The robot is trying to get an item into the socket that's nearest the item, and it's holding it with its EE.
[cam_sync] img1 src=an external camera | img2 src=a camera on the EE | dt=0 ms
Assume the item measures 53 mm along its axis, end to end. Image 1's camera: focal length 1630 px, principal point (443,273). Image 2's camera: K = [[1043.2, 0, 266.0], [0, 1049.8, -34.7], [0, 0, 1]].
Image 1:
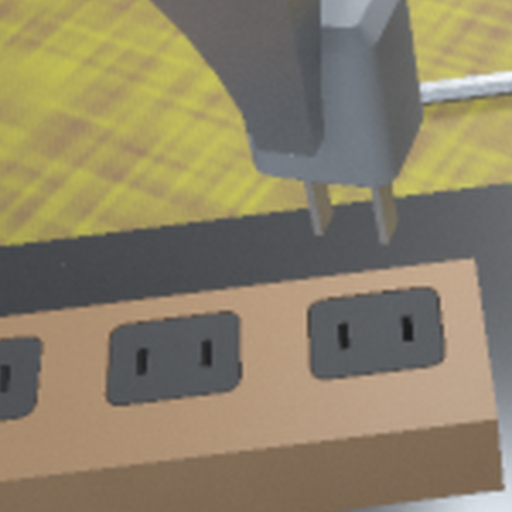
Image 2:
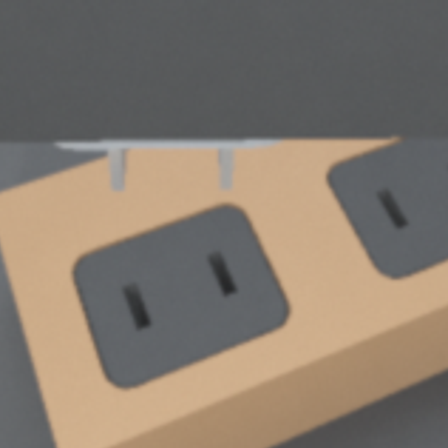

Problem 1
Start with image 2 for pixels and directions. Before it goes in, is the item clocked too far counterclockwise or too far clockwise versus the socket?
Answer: clockwise
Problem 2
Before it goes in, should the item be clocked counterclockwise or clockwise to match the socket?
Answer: counterclockwise
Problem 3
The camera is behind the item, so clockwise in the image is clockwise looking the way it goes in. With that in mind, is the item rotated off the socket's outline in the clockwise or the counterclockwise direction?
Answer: It's rotated off in the clockwise direction.
